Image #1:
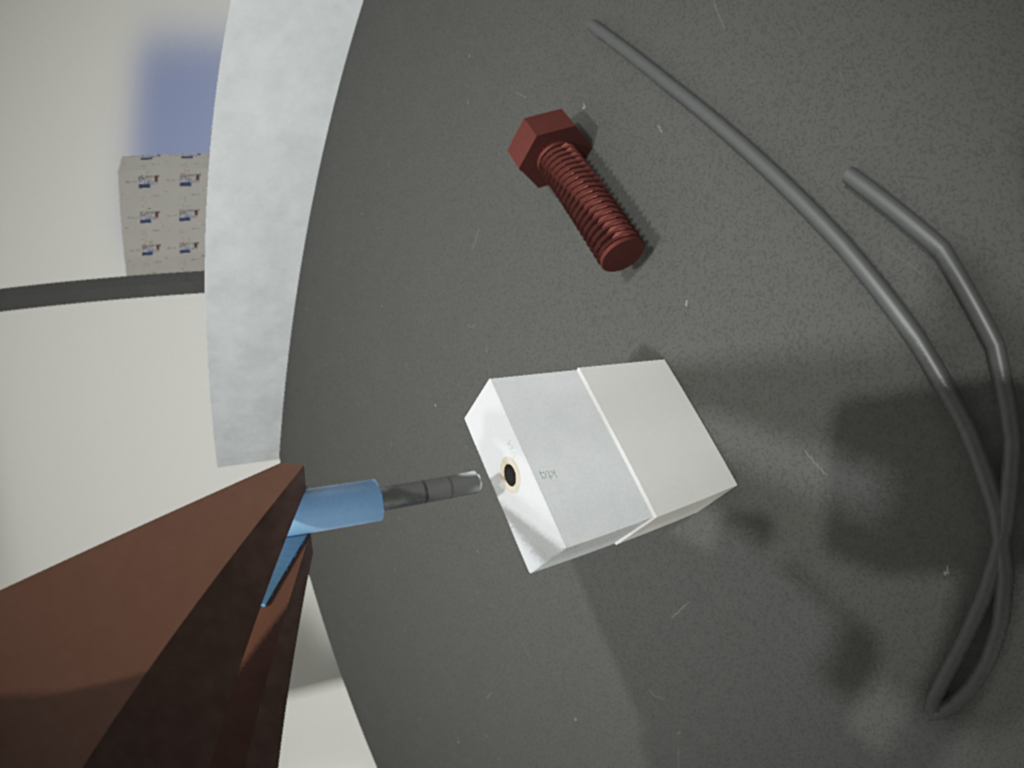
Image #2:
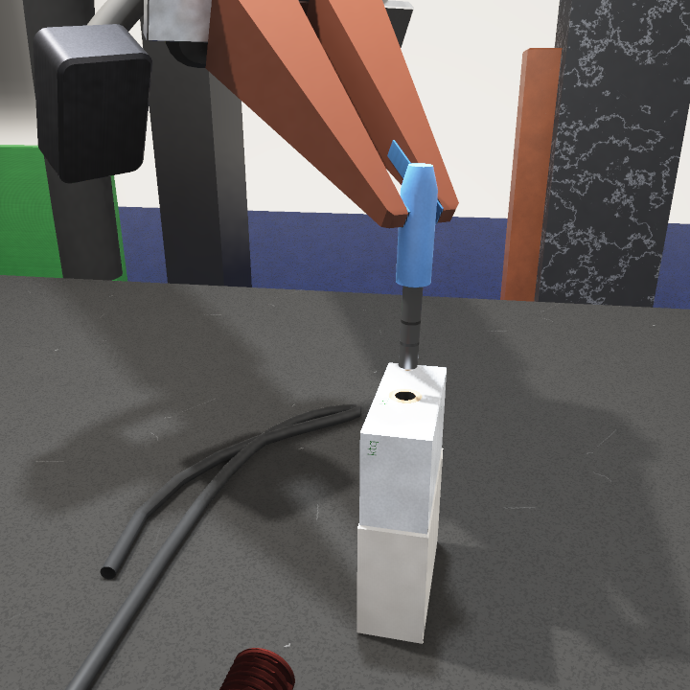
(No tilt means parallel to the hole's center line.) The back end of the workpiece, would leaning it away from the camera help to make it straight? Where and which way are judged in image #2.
Yes
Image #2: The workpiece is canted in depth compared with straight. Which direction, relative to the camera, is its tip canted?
Away from the camera
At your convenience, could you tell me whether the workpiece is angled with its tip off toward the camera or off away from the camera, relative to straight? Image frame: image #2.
Away
